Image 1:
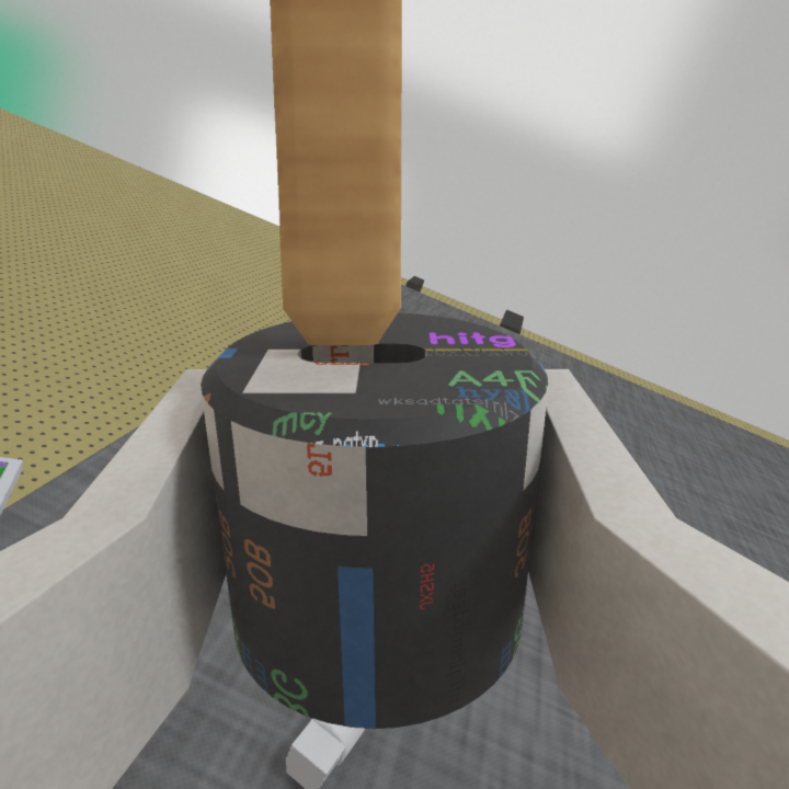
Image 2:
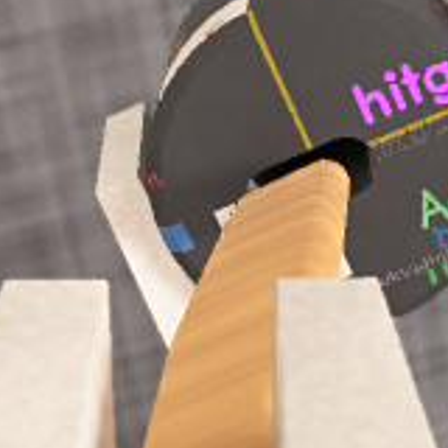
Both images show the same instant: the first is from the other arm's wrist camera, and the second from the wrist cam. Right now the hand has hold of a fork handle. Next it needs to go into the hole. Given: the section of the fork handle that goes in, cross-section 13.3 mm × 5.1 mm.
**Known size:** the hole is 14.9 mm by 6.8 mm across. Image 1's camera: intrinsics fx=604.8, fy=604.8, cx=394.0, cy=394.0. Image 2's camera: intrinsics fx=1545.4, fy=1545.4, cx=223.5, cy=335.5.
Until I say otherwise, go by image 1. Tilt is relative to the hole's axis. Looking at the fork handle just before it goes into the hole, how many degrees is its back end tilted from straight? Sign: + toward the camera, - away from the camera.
-9°
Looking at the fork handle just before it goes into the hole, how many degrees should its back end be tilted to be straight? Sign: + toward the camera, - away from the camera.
+9°
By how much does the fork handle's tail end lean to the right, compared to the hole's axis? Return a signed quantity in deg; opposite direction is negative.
1
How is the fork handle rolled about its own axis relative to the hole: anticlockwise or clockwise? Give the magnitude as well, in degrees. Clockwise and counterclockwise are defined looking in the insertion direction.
2° anticlockwise
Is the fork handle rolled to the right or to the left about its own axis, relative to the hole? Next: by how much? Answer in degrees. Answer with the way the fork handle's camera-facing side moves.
2° right
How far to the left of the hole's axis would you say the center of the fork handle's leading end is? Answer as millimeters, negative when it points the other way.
2
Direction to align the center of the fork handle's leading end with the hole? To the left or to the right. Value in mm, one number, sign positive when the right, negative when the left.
2
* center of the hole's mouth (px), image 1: [362, 353]
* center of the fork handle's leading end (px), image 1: [342, 343]
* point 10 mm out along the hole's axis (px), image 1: [360, 265]
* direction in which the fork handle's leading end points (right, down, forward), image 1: [0.00, 0.97, 0.24]
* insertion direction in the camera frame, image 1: [0.00, 0.92, 0.39]
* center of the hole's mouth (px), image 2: [310, 181]
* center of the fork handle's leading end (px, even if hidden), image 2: [292, 193]
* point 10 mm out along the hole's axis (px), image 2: [312, 213]
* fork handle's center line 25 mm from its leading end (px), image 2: [277, 244]
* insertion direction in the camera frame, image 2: [0.03, -0.41, 0.91]
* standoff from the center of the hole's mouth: 1 mm
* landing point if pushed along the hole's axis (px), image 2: [292, 189]
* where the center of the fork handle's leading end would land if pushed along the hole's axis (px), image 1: [343, 353]
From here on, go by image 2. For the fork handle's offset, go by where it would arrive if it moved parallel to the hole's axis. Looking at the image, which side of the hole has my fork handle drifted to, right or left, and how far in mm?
Left, 2 mm
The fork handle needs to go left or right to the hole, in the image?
Right
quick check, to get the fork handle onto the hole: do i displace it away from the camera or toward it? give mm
toward the camera, 1 mm
